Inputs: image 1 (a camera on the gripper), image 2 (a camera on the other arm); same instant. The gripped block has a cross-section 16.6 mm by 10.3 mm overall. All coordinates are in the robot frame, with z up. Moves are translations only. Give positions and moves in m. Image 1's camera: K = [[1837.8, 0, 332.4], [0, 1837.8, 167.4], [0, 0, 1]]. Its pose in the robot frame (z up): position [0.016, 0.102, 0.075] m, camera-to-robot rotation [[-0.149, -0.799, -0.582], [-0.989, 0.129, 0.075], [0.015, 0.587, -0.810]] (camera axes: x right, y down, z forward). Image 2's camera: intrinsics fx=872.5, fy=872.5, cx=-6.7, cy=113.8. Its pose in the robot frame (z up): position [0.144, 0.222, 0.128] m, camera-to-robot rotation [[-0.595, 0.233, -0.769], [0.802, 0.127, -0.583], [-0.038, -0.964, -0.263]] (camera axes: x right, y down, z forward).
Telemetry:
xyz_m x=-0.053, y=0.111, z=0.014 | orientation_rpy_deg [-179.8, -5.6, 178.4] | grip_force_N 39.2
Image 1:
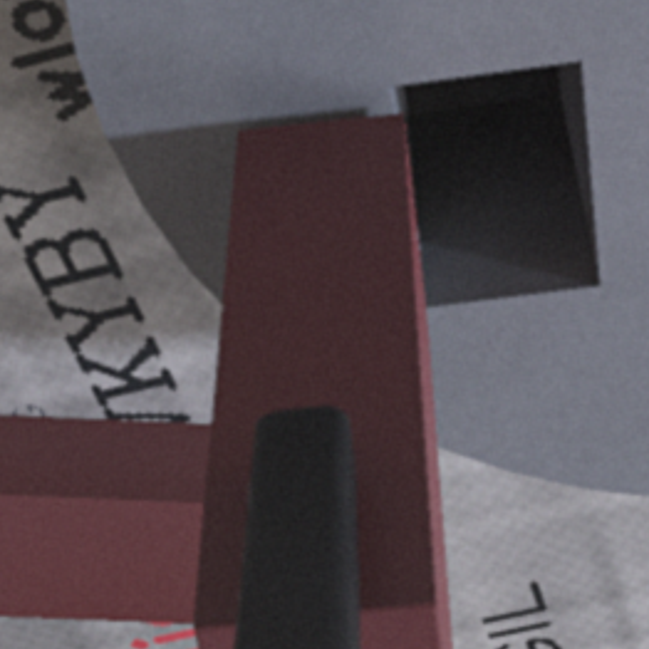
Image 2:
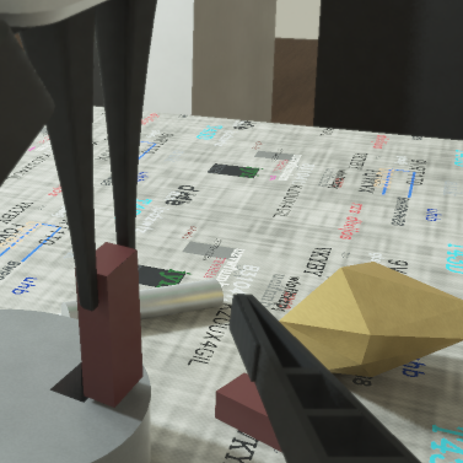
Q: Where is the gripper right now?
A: x=-0.053, y=0.111, z=0.014

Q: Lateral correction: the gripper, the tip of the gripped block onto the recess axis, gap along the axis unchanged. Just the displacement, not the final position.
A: x=0.000, y=-0.011, z=0.000
